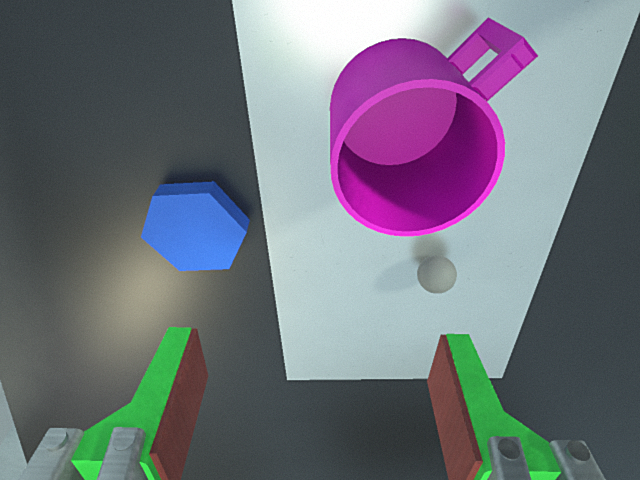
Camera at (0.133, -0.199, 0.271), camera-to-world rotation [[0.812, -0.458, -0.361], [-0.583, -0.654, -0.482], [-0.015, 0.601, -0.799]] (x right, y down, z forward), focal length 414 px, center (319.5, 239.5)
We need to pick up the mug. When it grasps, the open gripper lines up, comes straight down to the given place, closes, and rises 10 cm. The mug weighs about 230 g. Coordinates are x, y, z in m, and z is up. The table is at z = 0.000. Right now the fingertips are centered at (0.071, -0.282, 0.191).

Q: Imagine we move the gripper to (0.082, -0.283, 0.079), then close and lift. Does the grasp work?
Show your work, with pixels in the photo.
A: Open fingertips: (272, 166) and (409, 169)
Their height above the table: 0.079 m
Way in: clear.
The fingers overlap it by 0.006 m from their tips.
Width at the pads: 0.006 m
Once gripped, the pads press on it about 5° from head-on.
Weight: about 230 g
Center of mass: (409, 121), 0.045 m horizontally from the middle of where it's gripped
The pads can hold that.
Answer: Yes
